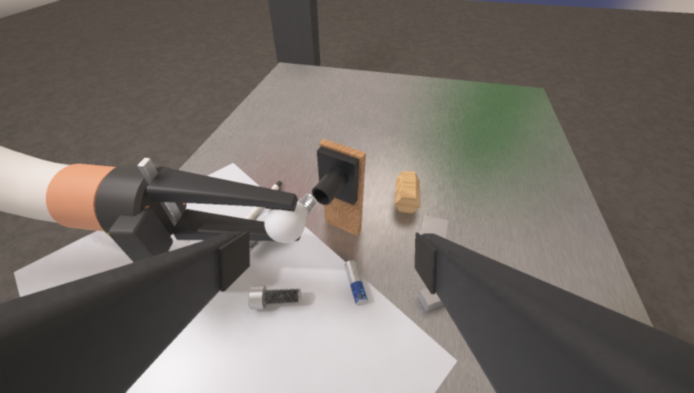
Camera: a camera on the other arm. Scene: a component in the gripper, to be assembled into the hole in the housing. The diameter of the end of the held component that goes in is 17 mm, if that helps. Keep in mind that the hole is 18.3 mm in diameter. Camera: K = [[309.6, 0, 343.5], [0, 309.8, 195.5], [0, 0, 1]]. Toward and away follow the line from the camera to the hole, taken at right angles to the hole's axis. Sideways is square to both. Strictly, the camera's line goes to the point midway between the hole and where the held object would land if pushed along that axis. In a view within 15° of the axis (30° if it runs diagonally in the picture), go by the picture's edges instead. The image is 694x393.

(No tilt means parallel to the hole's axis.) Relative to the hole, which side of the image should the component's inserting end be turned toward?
Left
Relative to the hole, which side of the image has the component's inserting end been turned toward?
Right
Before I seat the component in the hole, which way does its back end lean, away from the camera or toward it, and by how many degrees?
Toward the camera, by 5 degrees.
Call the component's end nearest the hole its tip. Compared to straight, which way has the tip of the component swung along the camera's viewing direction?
Away from the camera
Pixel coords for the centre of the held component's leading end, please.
(310, 200)
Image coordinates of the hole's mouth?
(320, 196)
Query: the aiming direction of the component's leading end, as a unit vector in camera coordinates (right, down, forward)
[0.53, -0.52, 0.68]
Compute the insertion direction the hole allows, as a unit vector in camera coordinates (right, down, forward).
[0.49, -0.62, 0.61]
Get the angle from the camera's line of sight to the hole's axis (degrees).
55°
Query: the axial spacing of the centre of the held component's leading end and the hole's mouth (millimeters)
9.7 mm
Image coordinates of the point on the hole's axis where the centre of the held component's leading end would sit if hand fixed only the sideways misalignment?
(315, 202)
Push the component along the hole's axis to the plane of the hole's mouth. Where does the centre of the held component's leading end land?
(315, 194)
